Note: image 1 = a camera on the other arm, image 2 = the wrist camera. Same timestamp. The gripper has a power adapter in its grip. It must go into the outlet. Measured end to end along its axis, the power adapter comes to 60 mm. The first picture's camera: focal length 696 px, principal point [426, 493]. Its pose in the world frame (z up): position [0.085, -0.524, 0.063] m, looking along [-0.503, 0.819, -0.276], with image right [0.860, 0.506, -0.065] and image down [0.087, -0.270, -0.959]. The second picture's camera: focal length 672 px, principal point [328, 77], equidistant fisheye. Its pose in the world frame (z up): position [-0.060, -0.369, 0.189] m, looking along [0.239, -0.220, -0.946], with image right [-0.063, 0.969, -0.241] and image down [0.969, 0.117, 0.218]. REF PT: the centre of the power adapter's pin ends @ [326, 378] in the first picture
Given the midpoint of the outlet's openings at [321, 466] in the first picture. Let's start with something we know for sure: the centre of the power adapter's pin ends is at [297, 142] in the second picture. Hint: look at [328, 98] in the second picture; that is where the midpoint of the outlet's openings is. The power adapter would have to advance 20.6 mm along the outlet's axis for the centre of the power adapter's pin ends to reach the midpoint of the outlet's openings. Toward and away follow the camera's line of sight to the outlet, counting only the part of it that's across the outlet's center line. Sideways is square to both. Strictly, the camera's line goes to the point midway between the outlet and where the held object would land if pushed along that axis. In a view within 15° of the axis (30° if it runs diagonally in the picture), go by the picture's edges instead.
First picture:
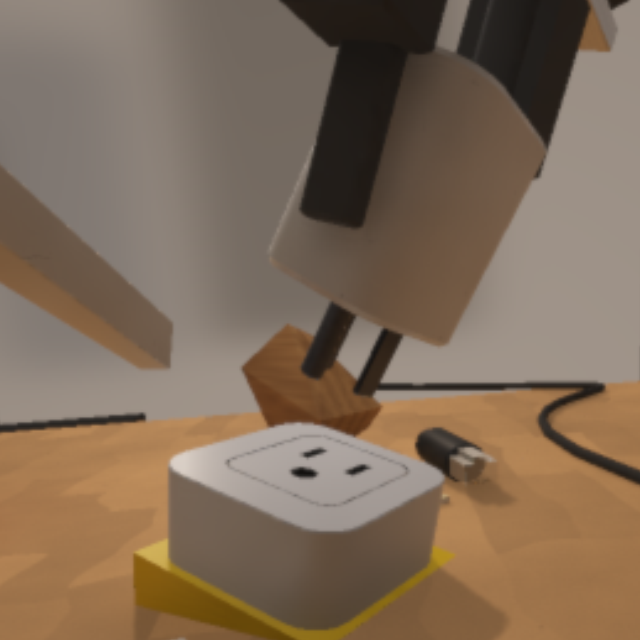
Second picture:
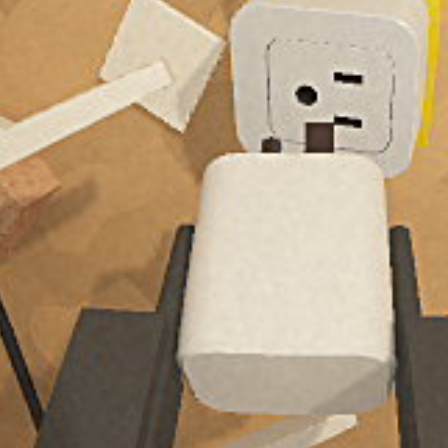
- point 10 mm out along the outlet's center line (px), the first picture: [325, 424]
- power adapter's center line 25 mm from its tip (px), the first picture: [379, 266]
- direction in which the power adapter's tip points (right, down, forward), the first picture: [-0.46, 0.85, 0.27]
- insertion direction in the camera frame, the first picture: [-0.15, 0.91, 0.39]
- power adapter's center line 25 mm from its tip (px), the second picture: [293, 230]
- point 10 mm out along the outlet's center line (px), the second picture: [318, 118]
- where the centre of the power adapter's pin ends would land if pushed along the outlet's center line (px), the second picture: [320, 99]
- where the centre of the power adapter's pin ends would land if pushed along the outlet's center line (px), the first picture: [317, 469]

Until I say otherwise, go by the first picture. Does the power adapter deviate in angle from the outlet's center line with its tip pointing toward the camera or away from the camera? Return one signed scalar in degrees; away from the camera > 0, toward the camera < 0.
-3.7

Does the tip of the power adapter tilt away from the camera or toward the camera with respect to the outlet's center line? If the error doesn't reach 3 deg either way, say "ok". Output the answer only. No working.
toward

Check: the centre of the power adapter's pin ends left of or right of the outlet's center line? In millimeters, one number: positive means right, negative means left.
-1

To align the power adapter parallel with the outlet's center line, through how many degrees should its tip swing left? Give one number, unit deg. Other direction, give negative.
-19.0

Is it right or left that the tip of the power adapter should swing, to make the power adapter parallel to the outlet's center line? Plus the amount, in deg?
19.0 deg right

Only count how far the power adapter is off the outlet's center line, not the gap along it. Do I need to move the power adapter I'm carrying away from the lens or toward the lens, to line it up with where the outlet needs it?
I need to move it away from the lens.

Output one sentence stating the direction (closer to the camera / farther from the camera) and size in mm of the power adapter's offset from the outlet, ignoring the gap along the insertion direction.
The power adapter is 2 mm closer to the camera.

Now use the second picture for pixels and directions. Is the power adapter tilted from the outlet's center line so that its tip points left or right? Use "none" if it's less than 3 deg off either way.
left

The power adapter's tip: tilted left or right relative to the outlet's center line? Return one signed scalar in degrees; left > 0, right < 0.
18.2

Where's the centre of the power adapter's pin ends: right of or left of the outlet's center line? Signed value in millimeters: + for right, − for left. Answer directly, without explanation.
-2

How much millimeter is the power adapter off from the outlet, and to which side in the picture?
2 mm to the left
